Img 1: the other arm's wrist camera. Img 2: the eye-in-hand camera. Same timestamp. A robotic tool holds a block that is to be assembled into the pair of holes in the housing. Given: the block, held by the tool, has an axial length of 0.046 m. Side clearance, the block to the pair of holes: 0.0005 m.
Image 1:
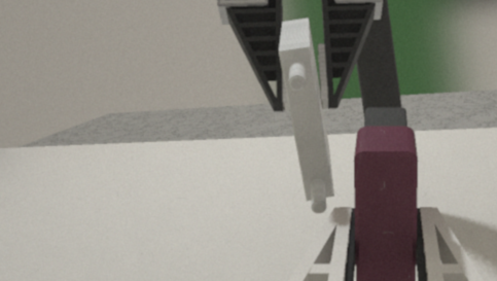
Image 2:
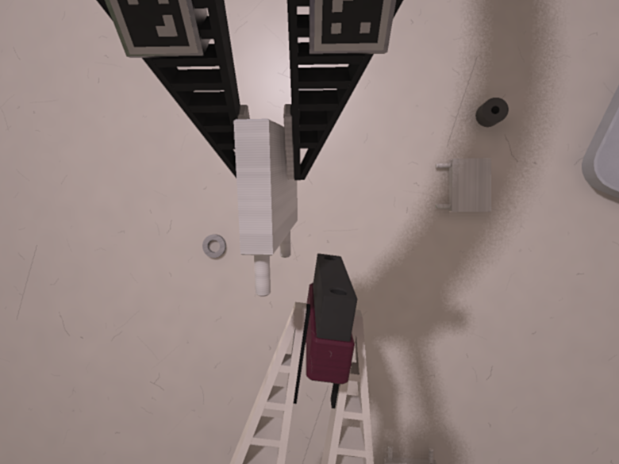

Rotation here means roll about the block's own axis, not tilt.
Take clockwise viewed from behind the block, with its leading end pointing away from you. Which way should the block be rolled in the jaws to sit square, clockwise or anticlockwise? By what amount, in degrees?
anticlockwise, 6°
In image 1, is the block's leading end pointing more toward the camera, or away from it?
toward
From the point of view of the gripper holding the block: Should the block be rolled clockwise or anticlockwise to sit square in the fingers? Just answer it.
anticlockwise
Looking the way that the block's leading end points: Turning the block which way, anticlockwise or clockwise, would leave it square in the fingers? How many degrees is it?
anticlockwise, 6°
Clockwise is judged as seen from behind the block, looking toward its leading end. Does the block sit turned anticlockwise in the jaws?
no
